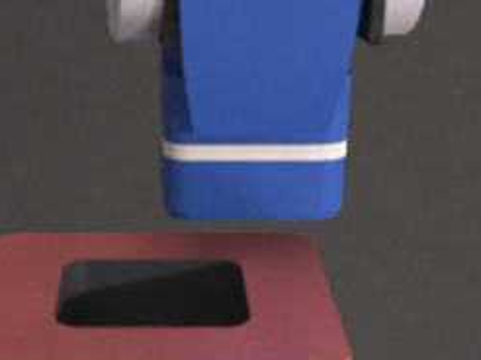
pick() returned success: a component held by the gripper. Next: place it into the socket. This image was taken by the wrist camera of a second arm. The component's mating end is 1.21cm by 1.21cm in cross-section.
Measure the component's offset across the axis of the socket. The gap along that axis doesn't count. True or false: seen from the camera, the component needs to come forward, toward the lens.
True
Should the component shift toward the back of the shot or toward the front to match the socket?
Toward the front
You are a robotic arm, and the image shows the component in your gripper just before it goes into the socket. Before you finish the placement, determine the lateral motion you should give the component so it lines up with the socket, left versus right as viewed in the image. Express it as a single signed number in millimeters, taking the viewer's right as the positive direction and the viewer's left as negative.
-6 mm
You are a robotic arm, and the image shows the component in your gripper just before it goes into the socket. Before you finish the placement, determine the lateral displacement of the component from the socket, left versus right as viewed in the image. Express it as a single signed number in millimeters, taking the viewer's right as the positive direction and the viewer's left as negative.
+6 mm
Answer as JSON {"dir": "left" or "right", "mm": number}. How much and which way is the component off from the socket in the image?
{"dir": "right", "mm": 6}
